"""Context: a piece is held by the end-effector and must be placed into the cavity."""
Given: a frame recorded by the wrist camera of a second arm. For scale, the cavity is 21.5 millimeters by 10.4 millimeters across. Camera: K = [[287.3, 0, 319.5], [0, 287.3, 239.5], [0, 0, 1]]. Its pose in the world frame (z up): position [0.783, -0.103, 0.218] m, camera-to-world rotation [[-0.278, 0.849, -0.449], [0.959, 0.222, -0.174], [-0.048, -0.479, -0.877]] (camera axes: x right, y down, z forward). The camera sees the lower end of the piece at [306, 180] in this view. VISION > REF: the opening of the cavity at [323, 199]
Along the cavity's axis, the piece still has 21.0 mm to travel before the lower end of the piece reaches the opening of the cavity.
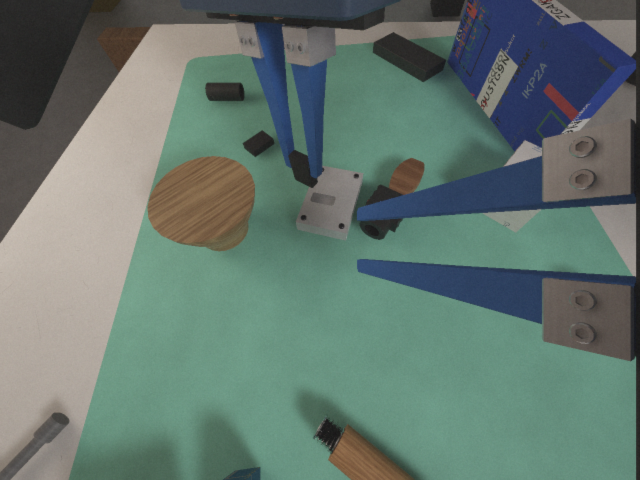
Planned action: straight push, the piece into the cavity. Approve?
Not yet. Swing the piece's back end 4 degrees right, pivoting on its bottom. Twist it 20 degrees counterclockwise, as seen from its back end. Move the piece 0.0126 m right and 0.0047 m to the near side. Then guide it straight in.
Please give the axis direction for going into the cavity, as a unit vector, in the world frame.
[0.00, 0.00, -1.00]
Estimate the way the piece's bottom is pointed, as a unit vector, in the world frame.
[-0.01, 0.08, -1.00]
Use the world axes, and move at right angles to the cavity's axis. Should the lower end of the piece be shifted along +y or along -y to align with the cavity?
+y
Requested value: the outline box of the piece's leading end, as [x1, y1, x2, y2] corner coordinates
[294, 173, 318, 188]
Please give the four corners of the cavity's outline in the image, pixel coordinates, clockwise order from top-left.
[313, 192], [336, 196], [333, 206], [309, 201]
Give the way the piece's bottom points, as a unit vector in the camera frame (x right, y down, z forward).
[0.12, 0.49, 0.86]
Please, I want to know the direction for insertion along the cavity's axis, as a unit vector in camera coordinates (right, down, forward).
[0.05, 0.48, 0.88]
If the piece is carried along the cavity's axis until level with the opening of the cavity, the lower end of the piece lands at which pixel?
[308, 196]
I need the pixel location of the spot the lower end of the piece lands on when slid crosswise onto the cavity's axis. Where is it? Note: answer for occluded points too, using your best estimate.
[322, 183]
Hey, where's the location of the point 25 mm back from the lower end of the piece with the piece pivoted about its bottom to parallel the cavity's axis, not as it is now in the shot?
[303, 158]
